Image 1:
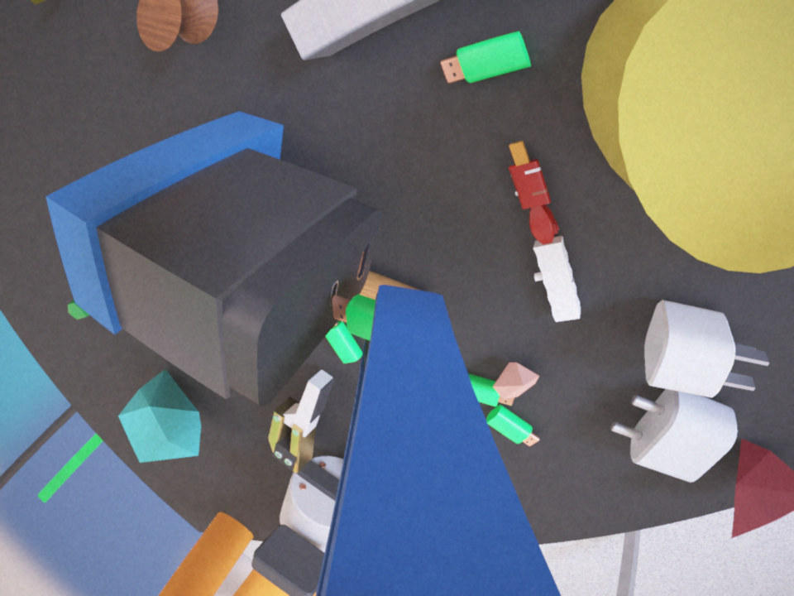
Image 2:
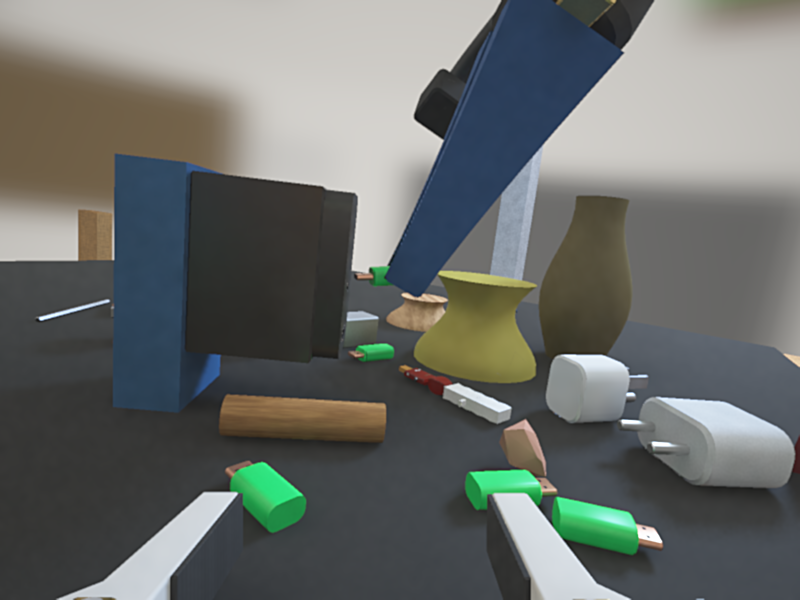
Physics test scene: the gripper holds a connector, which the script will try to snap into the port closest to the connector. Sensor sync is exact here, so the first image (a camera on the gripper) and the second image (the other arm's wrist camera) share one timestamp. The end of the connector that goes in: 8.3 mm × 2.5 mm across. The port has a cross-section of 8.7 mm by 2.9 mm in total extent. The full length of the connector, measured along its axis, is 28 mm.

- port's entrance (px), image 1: (333, 293)
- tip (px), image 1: (334, 306)
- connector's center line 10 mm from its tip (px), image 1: (362, 316)
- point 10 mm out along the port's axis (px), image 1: (361, 307)
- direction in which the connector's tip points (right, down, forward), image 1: [-0.87, -0.28, 0.40]
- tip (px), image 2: (355, 277)
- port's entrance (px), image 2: (347, 287)
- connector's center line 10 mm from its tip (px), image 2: (377, 276)
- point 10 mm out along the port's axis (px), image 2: (370, 289)
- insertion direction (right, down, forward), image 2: [-0.99, -0.10, -0.06]
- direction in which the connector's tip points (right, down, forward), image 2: [-0.96, 0.05, -0.28]
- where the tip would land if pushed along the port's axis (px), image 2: (348, 276)
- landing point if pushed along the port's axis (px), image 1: (325, 302)
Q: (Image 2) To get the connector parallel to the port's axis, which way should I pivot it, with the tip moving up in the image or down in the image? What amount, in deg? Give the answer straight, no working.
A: up, 8°
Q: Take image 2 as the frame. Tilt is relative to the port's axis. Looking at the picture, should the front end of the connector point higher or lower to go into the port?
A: higher
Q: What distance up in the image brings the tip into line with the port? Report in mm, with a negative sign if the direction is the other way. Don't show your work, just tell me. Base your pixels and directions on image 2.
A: -4.9
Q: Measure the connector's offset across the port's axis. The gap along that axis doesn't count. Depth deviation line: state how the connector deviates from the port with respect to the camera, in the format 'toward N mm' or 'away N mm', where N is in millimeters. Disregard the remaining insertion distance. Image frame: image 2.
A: toward 0.7 mm
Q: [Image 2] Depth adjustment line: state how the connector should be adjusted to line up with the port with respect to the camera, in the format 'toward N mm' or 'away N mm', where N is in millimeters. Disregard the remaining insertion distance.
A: away 0.7 mm
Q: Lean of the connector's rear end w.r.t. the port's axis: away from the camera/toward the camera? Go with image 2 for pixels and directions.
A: away
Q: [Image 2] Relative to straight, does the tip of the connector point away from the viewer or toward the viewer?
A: toward
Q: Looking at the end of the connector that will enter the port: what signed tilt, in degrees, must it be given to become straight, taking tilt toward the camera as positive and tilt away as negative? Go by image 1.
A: 15°
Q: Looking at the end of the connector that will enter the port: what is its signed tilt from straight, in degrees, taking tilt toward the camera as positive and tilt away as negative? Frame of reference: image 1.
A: -15°
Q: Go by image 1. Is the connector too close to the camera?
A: Yes.
